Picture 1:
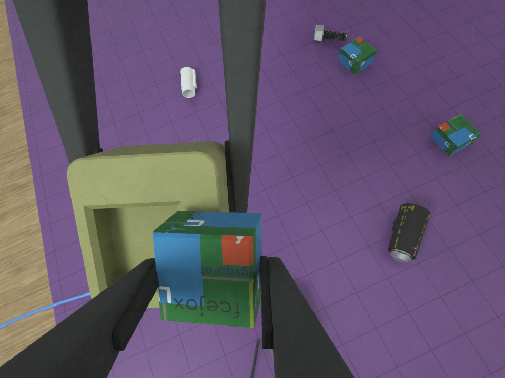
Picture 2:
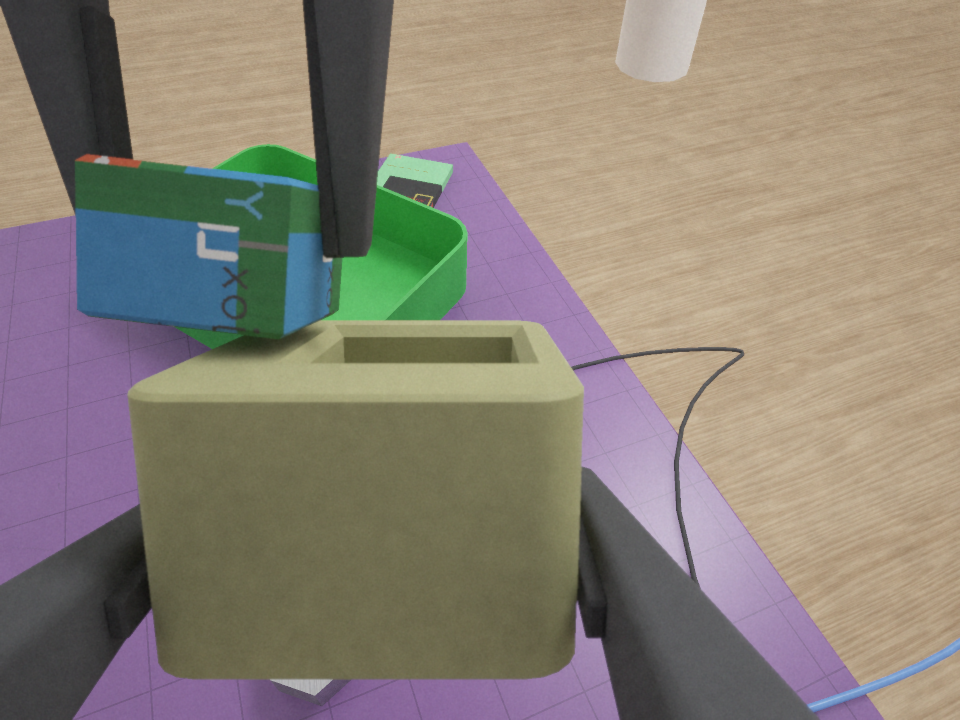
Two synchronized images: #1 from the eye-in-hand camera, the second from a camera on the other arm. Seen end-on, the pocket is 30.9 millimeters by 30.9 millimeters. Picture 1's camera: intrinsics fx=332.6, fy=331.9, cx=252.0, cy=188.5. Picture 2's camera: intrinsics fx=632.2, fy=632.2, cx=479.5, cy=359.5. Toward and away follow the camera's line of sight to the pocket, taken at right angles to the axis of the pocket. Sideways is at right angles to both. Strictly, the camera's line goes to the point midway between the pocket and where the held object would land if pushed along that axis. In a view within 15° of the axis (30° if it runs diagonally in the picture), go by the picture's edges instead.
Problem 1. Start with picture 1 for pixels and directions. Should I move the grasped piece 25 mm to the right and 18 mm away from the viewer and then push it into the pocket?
Not yet. That move goes the wrong way. Swing the grasped piece's back end 5 degrees to the right and 4 degrees toward the viewer, pivoting on its leading end. Roll it 2 degrees anticlockwise, as seen from its back end. Shift the grasped piece 25 mm to the left and 18 mm away from the viewer. Then slide it straight in.
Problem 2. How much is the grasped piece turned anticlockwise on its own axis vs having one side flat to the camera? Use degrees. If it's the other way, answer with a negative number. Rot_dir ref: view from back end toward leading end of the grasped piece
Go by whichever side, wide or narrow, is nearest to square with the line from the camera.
30
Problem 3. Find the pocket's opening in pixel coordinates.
(139, 249)
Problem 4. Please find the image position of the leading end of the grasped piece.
(221, 250)
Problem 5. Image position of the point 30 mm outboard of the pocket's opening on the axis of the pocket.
(98, 295)
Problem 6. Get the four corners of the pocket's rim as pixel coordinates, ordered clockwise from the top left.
(89, 210), (176, 206), (186, 286), (104, 289)
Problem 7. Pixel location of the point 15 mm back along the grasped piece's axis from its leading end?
(209, 271)
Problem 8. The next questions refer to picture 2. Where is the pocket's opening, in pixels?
(419, 340)
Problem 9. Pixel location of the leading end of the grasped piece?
(225, 315)
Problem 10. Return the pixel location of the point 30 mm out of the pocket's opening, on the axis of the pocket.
(415, 142)
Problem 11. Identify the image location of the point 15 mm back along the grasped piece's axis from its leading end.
(229, 218)
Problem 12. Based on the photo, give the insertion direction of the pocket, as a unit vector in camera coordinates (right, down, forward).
[0.00, 0.98, 0.20]
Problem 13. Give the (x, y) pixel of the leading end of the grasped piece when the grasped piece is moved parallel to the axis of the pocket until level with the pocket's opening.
(227, 341)
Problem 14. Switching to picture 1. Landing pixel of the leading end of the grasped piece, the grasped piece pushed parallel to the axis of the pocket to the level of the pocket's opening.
(222, 245)
